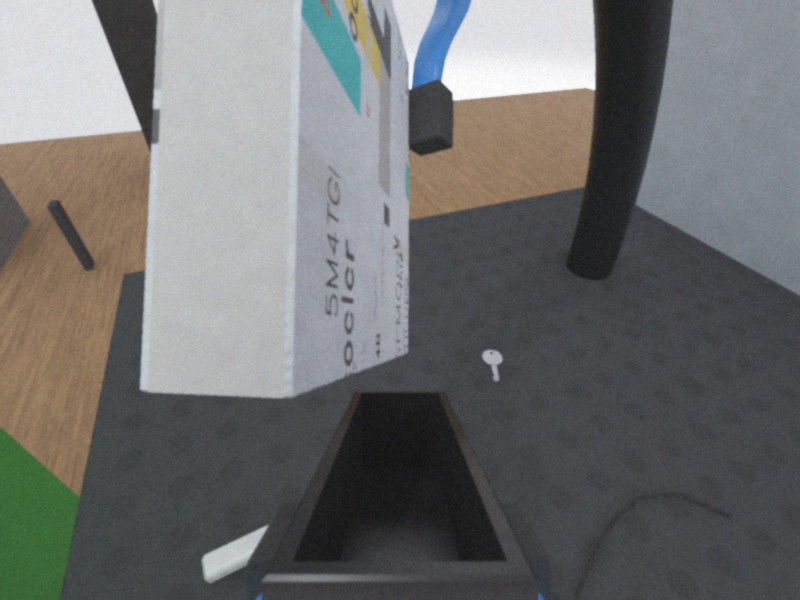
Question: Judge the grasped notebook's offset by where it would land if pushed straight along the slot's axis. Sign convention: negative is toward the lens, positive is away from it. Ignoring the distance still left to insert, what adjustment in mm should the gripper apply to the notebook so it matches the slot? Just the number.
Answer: -3.5

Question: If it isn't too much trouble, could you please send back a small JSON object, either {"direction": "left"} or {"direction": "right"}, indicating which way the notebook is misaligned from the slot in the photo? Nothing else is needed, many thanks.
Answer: {"direction": "left"}

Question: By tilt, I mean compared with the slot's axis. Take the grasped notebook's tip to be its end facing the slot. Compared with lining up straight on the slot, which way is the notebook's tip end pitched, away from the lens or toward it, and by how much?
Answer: Toward the lens, 3°

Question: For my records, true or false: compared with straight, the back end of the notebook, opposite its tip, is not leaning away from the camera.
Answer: False

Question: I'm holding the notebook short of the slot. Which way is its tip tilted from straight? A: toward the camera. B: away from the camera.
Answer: A
